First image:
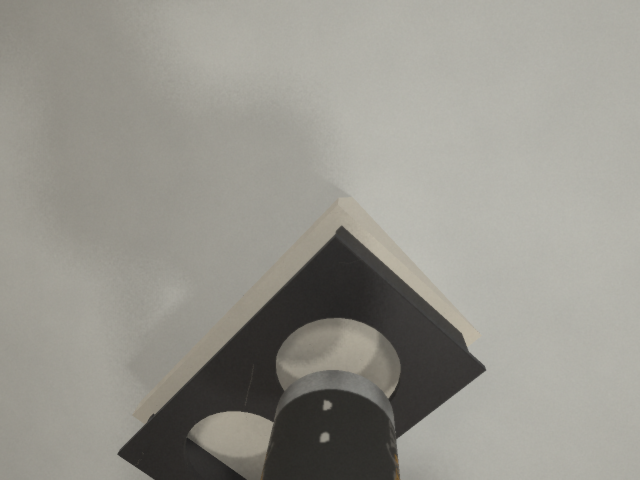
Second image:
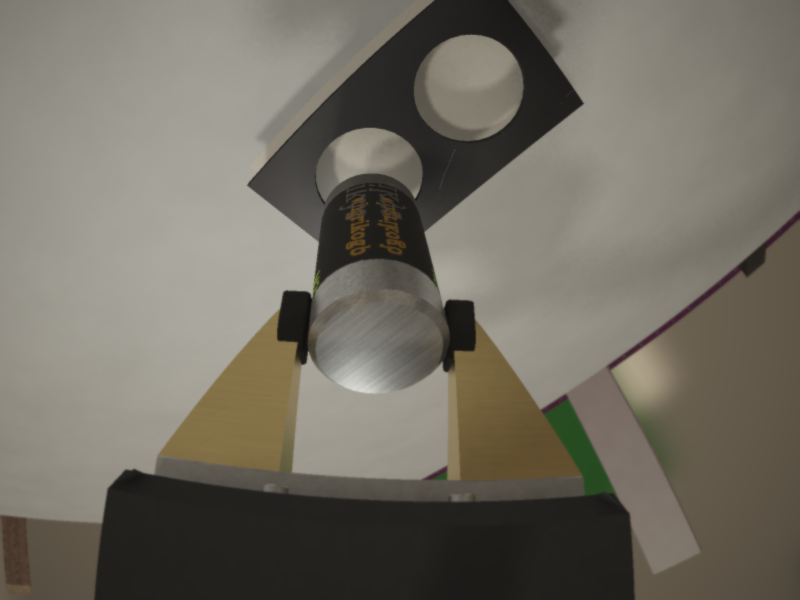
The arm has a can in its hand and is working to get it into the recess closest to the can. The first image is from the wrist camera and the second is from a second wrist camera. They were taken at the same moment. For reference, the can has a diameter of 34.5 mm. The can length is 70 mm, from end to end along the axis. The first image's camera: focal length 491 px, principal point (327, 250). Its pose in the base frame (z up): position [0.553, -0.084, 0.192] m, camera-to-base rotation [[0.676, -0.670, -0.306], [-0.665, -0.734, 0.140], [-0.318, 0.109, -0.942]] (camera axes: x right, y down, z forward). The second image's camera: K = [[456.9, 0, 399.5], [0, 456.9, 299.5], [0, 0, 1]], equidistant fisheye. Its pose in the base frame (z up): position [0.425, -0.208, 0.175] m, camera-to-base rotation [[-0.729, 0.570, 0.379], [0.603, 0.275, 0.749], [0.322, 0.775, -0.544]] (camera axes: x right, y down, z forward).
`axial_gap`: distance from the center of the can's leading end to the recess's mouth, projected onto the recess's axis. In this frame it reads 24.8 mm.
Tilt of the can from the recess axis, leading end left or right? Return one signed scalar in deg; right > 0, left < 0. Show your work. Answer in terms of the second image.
Leading end at (370, 215)
50 mm back along its center line: (375, 300)
If it were straight, that would be at (375, 301)
The difference has a component of 0.6 px right
At about 3.68 px/mm, that's 0.6 / 3.68 = 0.2 mm
Its tail end leans asin(0.2 / 50) = 0° that way
=> 0
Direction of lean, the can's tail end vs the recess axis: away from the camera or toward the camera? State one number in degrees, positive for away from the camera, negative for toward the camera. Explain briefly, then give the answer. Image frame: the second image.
Leading end at (370, 215)
50 mm back along its center line: (375, 300)
If it were straight, that would be at (375, 301)
The difference has a component of 0.6 px toward the camera
At about 2.88 px/mm, that's 0.6 / 2.88 = 0.2 mm
Its tail end leans asin(0.2 / 50) = 0° that way
=> 0
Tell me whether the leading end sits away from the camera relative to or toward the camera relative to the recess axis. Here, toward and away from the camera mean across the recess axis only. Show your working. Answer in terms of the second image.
The second image: leading end at (370, 215), recess at (369, 179)
The first image: leading end at (334, 414), recess at (337, 373)
Let g be the gap along the axis, d the offset away from the second image's camera, and s the offset to the right in the second image
s ≈ -0.4 mm
In the second image it looks 12.9 mm out along the axis: 0.4 g + 0.92 d = 12.9
In the first image it looks 11.8 mm out along the axis: 0.59 g - 0.8 d + 0.11 s = 11.8
Solving: g = 24.6 mm, d = 3.3 mm
=> away
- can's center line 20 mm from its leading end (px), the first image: (331, 467)
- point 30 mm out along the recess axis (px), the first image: (333, 436)
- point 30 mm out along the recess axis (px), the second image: (371, 213)
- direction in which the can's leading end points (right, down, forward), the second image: [-0.08, -0.62, 0.78]
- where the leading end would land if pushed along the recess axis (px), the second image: (368, 187)
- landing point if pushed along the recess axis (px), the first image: (337, 365)
